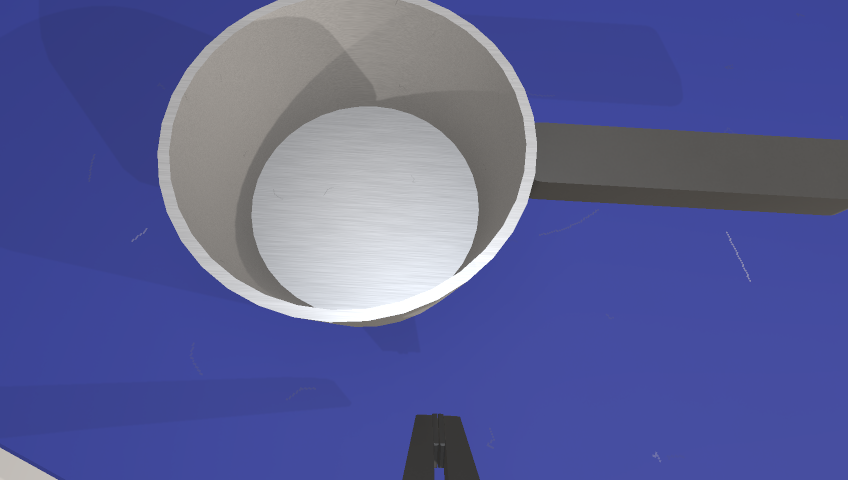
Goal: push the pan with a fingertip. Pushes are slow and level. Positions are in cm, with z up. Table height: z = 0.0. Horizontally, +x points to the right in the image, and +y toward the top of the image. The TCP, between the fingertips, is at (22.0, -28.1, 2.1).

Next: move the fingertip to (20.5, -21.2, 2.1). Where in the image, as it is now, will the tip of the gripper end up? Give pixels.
(396, 235)

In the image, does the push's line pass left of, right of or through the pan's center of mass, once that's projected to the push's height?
Through it

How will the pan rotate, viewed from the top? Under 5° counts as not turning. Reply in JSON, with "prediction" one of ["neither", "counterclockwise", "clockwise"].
{"prediction": "neither"}

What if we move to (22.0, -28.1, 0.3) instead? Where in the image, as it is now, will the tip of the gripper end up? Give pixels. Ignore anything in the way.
(434, 421)

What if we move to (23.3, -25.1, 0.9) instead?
(468, 340)

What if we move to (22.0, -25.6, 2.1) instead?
(436, 351)
